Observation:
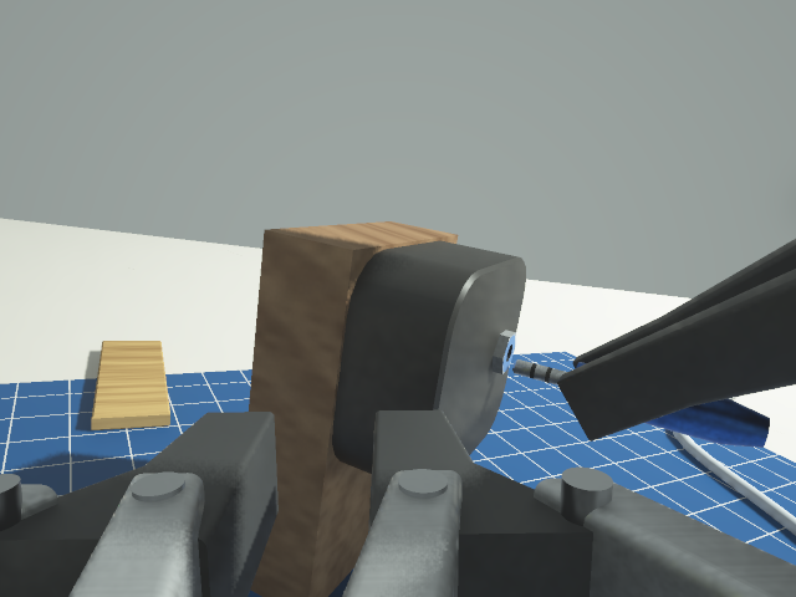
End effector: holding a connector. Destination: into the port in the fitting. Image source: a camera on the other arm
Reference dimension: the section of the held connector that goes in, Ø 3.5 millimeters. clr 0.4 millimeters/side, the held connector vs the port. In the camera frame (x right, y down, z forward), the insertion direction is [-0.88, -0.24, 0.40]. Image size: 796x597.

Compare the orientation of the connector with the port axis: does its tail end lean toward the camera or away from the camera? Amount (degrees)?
toward, 2°
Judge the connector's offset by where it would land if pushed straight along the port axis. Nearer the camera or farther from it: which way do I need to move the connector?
Nearer the camera.
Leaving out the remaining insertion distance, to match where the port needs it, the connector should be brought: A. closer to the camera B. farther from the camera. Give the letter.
A
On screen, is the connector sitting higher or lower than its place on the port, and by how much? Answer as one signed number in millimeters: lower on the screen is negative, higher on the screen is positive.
-2.5 mm
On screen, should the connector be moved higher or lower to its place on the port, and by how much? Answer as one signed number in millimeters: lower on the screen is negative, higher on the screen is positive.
+2.5 mm
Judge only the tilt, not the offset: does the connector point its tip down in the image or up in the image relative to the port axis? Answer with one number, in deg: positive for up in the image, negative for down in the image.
-1
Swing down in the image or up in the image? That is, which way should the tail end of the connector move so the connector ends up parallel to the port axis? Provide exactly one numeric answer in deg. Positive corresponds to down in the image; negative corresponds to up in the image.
1
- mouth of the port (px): [509, 353]
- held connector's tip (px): [514, 365]
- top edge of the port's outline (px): [511, 344]
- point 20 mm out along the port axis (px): [598, 378]
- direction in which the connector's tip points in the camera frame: [-0.88, -0.21, 0.43]
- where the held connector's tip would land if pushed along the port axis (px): [509, 364]
